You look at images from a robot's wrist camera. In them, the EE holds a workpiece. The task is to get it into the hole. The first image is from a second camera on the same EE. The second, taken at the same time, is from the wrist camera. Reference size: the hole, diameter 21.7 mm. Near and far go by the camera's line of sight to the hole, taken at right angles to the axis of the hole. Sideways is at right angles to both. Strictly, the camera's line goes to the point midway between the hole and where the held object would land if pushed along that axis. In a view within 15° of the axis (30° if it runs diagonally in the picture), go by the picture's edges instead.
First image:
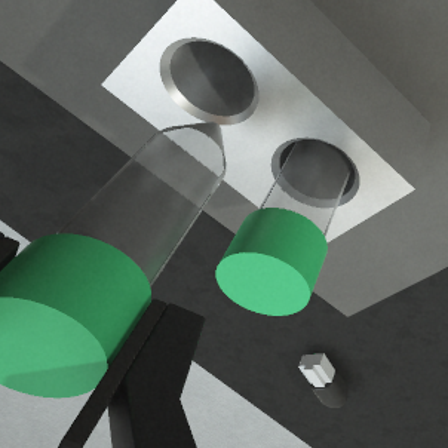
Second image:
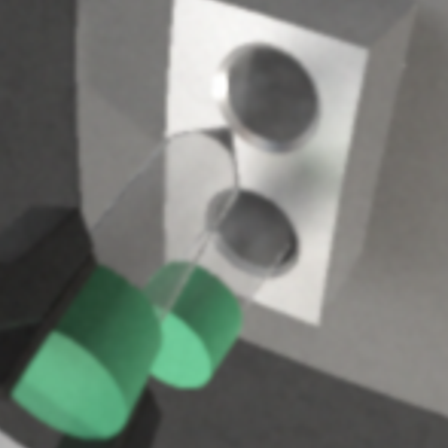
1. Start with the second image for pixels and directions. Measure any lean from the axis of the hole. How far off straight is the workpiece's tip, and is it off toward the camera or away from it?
7°, away from the camera
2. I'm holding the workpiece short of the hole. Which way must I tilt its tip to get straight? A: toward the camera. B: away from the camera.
A
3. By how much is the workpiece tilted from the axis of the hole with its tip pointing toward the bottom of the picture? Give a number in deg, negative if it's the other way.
-6
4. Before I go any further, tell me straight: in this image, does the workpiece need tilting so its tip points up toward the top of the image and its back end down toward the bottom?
No
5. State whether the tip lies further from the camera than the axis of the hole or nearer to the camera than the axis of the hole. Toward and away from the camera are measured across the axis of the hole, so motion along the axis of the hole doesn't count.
further
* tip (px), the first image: (212, 129)
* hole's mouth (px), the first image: (209, 83)
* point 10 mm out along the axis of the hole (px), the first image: (191, 104)
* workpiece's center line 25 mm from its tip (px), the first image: (170, 180)
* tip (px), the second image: (224, 134)
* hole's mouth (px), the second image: (266, 99)
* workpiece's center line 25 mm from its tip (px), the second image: (178, 198)
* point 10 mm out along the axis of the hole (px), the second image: (243, 119)
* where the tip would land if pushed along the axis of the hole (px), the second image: (236, 123)
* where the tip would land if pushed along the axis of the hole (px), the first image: (221, 118)
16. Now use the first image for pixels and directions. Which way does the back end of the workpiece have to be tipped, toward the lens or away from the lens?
Away from the lens
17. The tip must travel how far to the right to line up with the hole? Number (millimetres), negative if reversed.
-7.5
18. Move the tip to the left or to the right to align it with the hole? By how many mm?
7.5 mm left
